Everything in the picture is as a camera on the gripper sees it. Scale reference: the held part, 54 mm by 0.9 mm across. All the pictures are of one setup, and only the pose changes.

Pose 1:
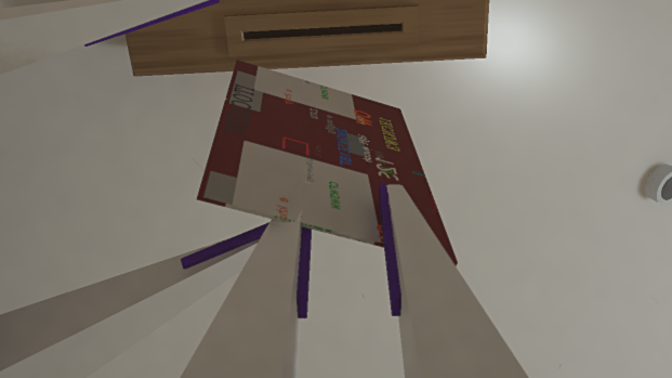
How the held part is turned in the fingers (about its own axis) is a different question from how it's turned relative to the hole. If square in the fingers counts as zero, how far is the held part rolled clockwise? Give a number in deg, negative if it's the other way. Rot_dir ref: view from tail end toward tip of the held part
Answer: 20.3
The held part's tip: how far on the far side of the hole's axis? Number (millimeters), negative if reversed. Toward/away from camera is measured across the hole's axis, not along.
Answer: 8.9
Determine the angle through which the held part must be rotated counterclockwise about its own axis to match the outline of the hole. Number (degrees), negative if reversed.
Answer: 21.5

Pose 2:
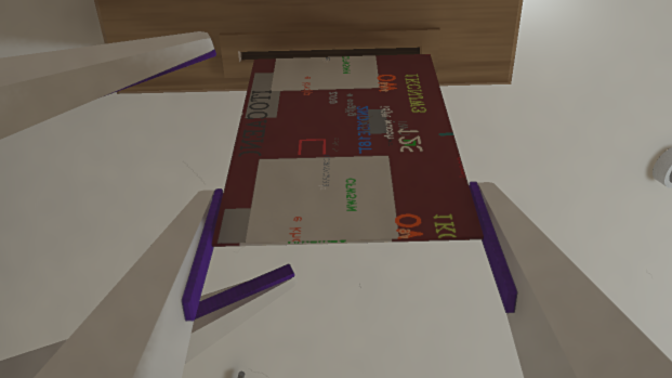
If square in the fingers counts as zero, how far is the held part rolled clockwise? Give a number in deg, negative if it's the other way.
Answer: 0.0
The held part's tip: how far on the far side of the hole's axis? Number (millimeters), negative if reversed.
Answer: -0.2
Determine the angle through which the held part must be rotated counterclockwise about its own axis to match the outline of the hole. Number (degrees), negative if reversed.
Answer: -0.4
